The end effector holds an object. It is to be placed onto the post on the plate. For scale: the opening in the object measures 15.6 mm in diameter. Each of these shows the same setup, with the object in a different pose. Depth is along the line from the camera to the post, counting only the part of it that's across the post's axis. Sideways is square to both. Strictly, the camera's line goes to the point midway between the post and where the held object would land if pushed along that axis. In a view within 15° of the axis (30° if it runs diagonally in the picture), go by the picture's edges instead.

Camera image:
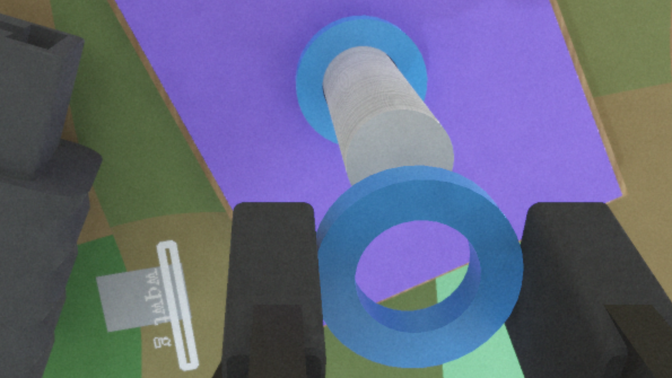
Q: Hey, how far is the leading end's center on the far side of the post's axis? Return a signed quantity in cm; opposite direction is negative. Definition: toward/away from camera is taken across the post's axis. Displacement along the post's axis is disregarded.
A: 0.93

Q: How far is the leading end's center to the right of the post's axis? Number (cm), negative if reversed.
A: -0.39

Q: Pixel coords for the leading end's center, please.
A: (410, 258)

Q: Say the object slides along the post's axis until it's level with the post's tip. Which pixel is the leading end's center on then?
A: (398, 228)

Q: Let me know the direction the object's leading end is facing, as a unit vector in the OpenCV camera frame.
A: [0.00, -0.33, 0.94]

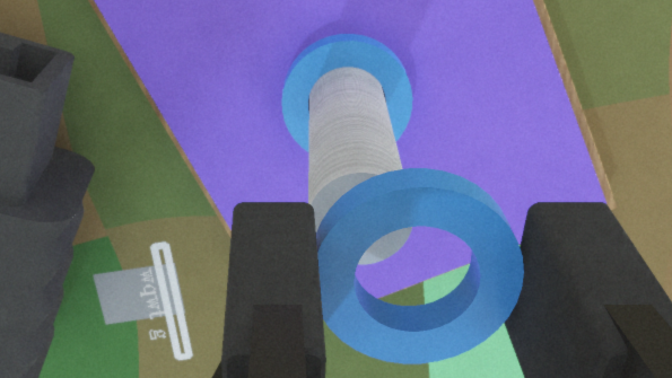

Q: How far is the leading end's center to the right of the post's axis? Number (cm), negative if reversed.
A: 0.59

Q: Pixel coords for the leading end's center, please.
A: (411, 256)

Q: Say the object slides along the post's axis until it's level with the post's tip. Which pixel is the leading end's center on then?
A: (403, 220)

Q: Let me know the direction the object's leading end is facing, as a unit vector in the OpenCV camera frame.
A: [0.04, -0.43, 0.90]

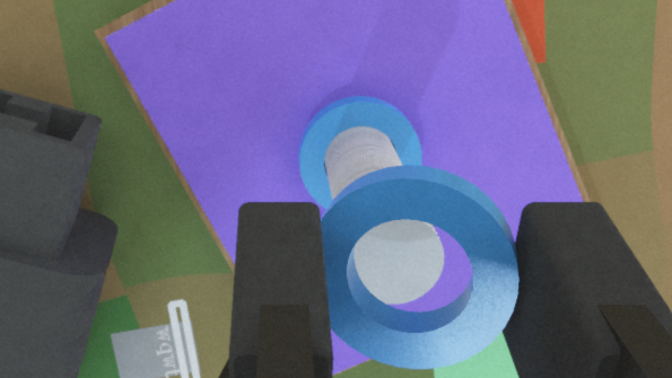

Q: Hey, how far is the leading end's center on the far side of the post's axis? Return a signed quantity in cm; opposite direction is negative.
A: -0.73

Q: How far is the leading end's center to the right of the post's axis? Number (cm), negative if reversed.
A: 0.25

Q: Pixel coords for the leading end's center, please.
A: (412, 258)

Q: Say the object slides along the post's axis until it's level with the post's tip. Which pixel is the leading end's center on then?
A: (395, 214)

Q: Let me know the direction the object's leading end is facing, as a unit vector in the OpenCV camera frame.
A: [0.26, -0.32, 0.91]

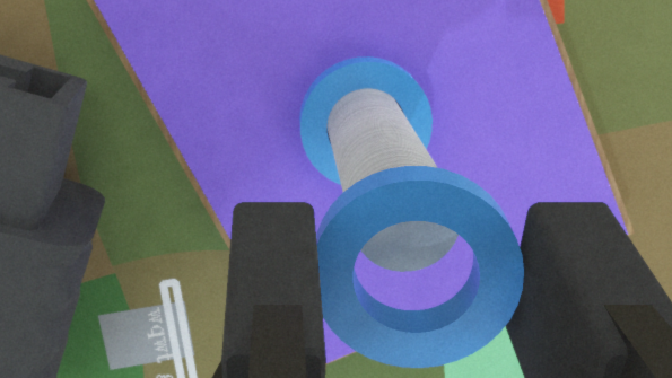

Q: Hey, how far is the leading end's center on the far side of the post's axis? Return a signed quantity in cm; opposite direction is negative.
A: 0.22

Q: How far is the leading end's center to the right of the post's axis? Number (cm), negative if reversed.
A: -0.11

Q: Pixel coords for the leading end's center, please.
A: (412, 258)

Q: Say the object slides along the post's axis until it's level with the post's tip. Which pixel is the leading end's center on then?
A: (404, 238)

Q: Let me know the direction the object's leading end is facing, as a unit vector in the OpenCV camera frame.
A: [0.10, -0.34, 0.93]

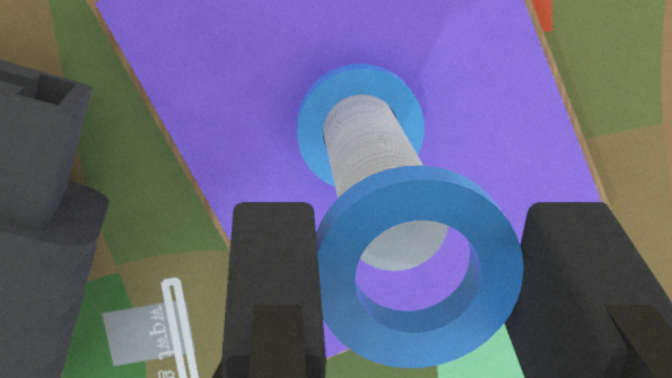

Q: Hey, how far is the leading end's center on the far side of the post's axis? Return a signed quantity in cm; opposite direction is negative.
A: 0.00

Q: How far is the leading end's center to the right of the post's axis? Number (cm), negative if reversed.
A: 0.00

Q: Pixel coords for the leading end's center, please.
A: (410, 258)

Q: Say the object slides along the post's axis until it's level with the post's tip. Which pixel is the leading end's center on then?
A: (396, 224)

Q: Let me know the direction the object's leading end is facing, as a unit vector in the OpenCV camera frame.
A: [0.00, -0.33, 0.94]

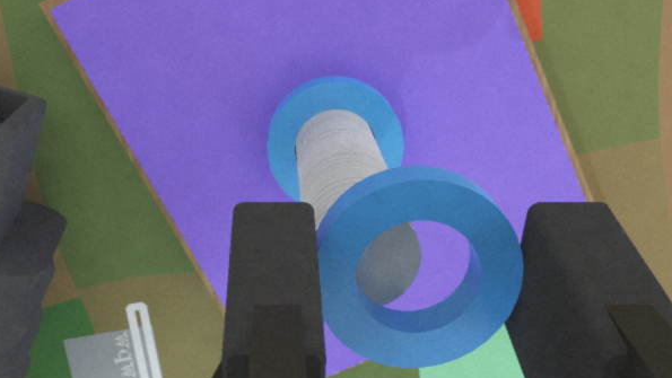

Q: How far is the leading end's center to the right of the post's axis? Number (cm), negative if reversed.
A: 0.58

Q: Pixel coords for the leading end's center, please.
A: (410, 258)

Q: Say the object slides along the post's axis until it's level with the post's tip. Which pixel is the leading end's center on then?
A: (410, 258)

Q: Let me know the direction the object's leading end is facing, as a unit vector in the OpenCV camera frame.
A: [0.00, -0.33, 0.94]

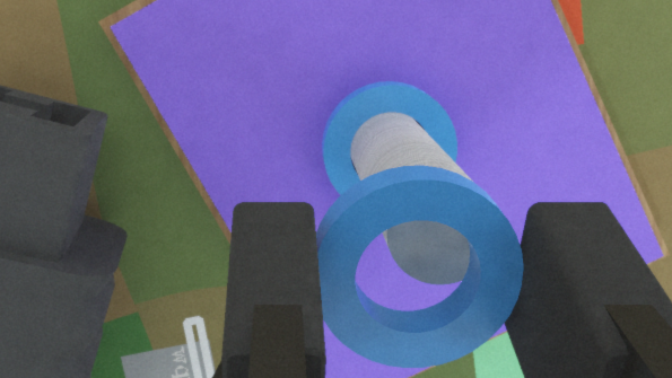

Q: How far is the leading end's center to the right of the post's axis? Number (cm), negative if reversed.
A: -0.54

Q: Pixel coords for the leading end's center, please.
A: (410, 258)

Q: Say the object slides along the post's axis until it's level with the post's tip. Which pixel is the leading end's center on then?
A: (406, 251)

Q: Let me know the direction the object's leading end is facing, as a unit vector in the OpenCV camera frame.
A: [0.00, -0.33, 0.94]

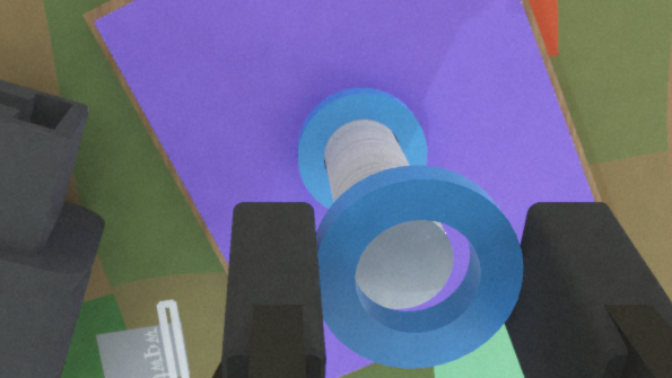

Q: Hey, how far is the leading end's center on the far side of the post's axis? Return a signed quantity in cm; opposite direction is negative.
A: -0.37

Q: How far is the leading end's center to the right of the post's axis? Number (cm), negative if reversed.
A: 0.15

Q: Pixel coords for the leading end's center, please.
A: (410, 258)

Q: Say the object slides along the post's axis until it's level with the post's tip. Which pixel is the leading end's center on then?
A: (401, 236)

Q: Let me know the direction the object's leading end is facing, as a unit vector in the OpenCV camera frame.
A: [0.01, -0.33, 0.95]
